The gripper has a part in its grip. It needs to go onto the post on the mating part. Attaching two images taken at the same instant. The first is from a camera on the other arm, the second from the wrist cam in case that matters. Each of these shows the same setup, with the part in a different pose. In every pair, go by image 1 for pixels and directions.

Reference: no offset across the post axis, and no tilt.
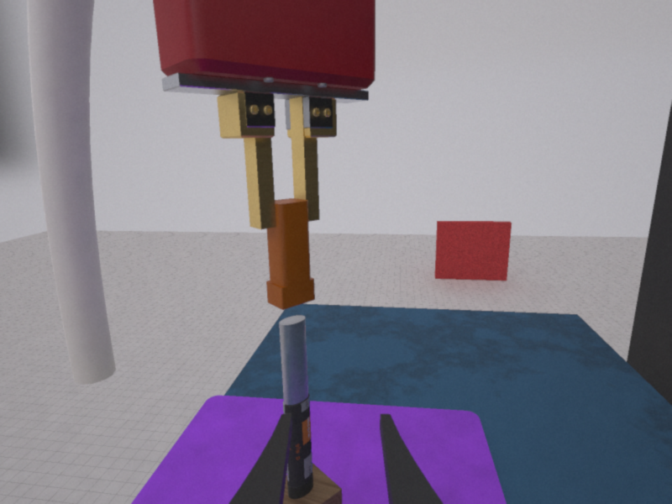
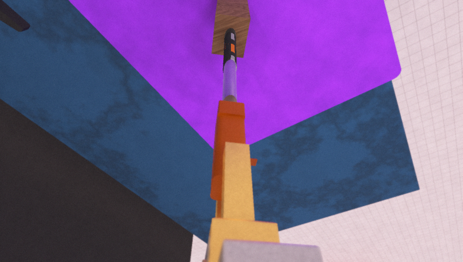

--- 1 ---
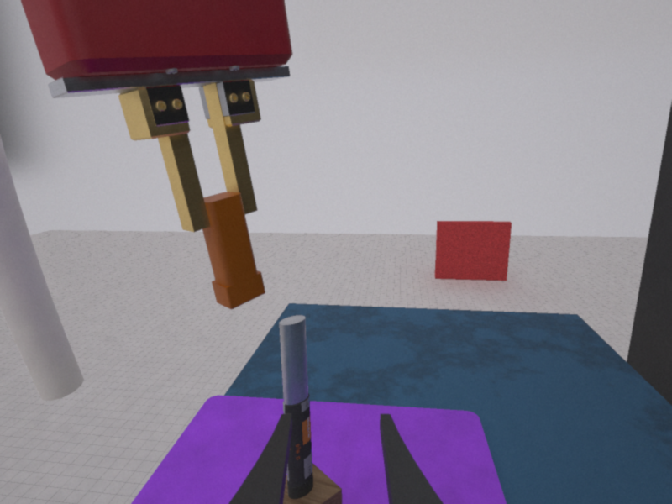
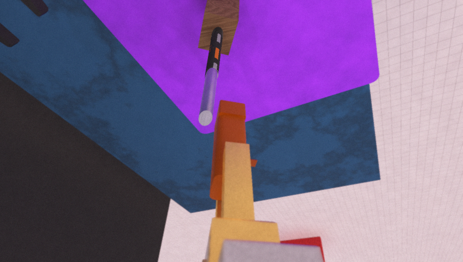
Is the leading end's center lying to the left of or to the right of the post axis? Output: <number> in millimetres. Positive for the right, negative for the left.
-30

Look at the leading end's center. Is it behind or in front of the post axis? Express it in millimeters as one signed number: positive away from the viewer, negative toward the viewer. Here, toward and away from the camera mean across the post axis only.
-1

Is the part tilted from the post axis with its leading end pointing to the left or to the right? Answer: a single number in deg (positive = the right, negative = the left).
7

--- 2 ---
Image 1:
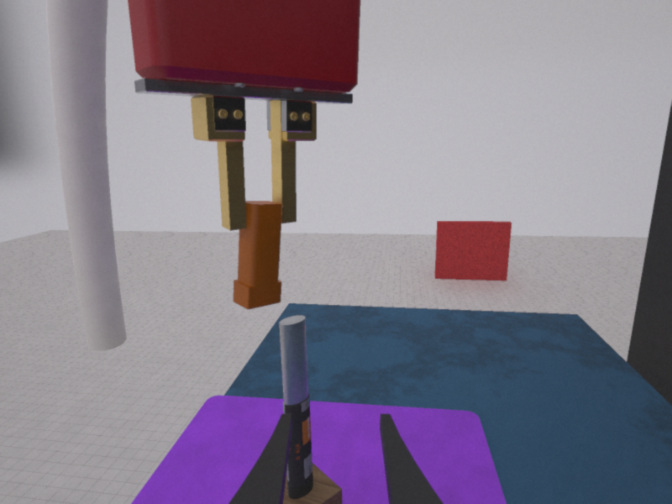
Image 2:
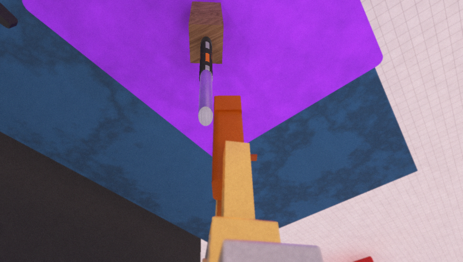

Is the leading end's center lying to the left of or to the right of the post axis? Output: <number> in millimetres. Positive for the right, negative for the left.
-21

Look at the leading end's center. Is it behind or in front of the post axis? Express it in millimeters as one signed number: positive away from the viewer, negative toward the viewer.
5

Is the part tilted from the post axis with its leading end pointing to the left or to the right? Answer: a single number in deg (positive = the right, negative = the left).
-6
